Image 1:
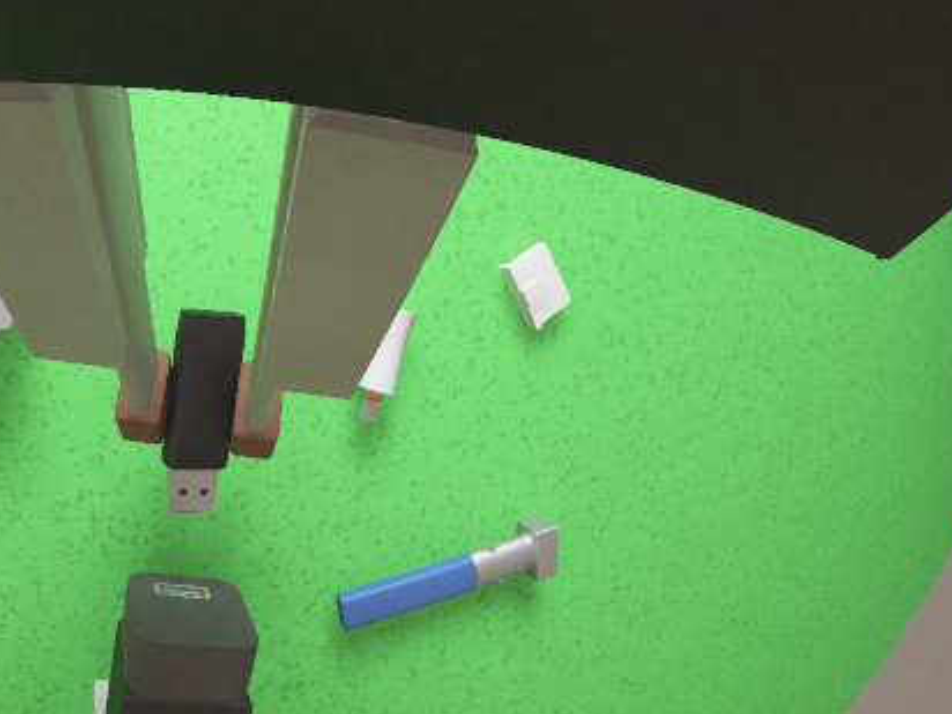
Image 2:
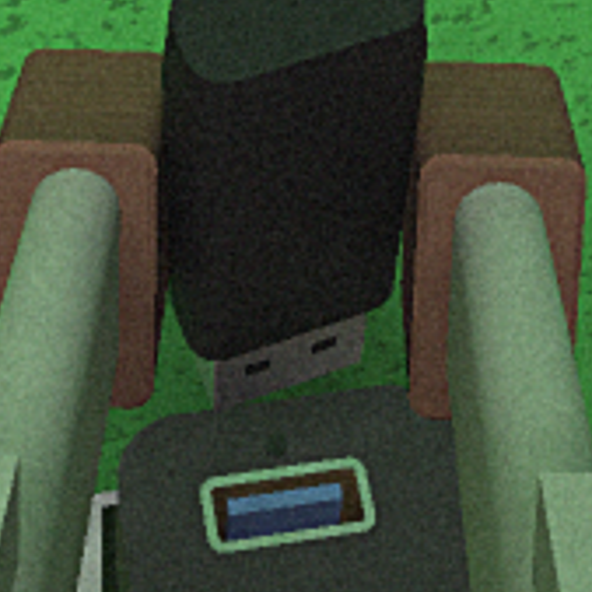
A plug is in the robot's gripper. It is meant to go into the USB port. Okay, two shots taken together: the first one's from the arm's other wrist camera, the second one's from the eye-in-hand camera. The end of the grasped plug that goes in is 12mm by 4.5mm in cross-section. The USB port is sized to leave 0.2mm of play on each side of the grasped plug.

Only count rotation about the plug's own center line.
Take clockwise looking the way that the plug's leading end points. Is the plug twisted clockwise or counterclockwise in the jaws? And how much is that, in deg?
22.3 deg counterclockwise

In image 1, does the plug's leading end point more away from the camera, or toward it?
away

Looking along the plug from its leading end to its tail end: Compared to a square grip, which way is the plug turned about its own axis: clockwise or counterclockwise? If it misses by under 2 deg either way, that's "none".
clockwise
